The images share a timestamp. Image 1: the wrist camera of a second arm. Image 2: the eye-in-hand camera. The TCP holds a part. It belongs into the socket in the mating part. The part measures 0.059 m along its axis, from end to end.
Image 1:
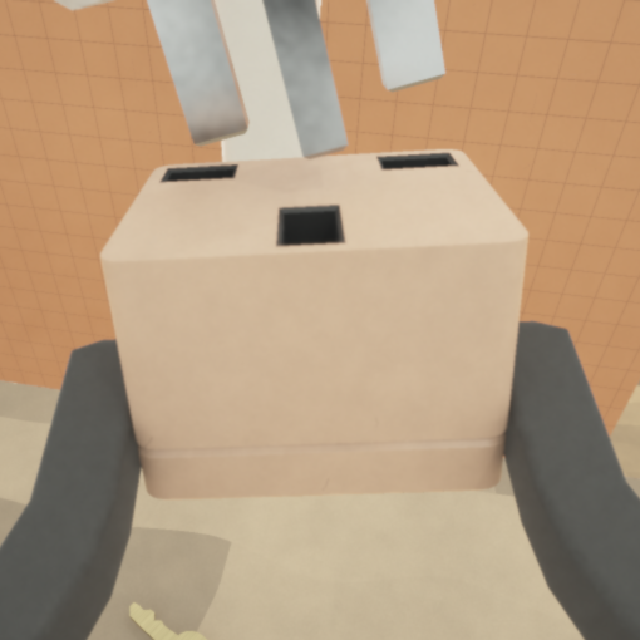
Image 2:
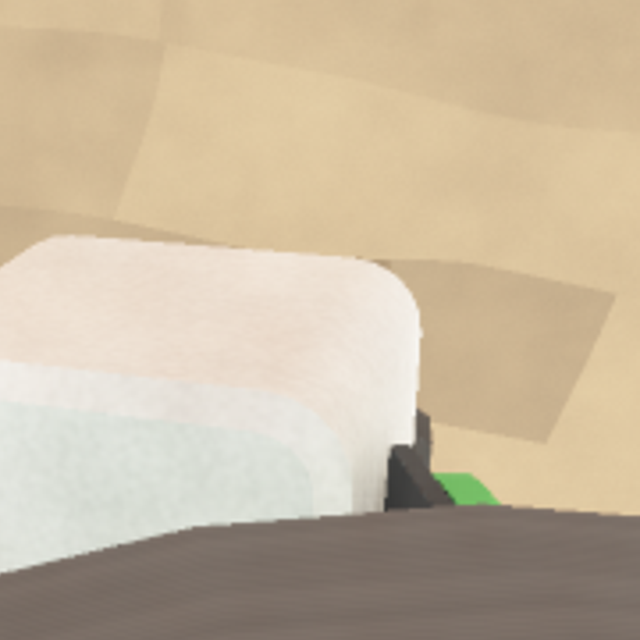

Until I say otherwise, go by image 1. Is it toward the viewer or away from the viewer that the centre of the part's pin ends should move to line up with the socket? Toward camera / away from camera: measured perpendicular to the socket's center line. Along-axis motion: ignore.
toward
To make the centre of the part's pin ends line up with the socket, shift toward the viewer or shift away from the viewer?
toward
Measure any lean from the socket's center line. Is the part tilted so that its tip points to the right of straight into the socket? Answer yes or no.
yes
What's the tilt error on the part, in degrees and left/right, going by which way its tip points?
12° right
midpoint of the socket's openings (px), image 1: [308, 195]
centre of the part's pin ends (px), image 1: [320, 128]
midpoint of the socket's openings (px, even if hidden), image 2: [226, 436]
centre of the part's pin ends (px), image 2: [245, 355]
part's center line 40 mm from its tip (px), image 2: [138, 496]
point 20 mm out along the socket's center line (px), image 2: [222, 511]
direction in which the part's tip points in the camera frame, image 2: [0.38, -0.25, 0.89]
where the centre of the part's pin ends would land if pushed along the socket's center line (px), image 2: [246, 345]
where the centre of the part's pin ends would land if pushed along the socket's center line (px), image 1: [322, 163]
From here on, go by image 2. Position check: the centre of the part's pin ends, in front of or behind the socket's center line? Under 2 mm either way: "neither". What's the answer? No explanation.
in front
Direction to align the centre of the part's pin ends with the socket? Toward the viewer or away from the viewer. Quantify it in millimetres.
away, 10.5 mm
